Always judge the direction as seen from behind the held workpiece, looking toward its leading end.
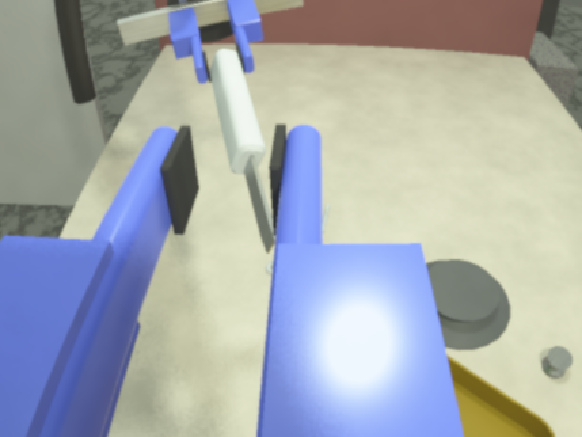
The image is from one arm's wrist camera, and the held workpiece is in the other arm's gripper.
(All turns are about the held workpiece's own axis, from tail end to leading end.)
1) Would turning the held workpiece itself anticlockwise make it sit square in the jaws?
No
